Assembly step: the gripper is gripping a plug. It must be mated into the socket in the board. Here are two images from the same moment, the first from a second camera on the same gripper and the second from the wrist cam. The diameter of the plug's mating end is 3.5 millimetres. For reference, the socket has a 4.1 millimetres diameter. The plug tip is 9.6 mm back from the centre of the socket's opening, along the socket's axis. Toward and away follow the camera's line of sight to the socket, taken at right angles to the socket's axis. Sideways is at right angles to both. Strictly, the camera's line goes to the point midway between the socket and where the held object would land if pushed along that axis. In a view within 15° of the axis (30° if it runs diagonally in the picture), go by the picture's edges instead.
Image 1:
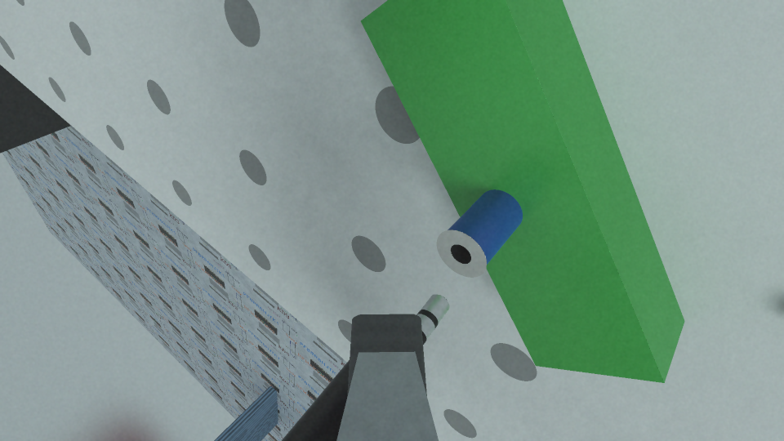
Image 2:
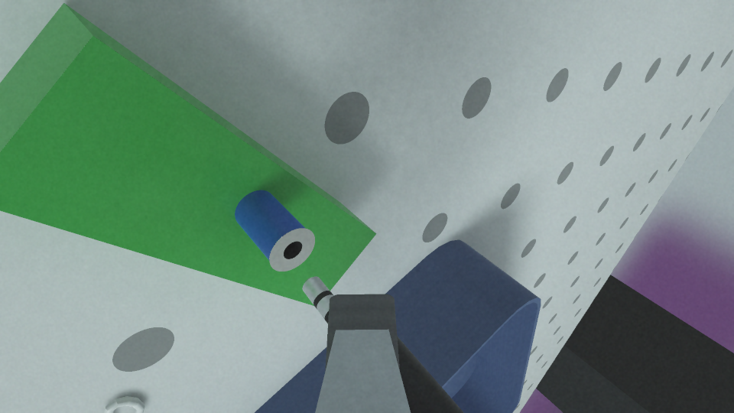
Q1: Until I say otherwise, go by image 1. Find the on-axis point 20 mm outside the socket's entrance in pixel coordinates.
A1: [391, 330]

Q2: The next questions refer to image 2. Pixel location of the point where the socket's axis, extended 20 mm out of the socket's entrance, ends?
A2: [357, 321]

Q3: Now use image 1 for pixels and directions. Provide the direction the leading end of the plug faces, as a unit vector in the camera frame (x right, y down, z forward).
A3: [0.56, -0.55, 0.62]

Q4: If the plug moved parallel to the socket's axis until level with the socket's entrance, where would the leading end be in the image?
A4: [471, 265]

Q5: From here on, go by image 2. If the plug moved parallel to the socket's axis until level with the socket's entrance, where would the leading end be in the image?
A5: [281, 250]

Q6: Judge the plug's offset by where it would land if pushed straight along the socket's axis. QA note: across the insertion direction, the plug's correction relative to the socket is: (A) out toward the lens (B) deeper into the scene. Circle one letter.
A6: B

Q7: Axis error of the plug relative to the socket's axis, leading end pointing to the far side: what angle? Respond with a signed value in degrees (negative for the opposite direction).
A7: 1

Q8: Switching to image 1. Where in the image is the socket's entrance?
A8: [460, 254]

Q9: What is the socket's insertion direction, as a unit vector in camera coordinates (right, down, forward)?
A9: [0.60, -0.52, 0.60]

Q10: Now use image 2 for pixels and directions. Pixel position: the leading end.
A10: [309, 282]

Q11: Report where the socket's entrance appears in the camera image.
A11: [292, 250]

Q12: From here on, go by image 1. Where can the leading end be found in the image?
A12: [441, 300]
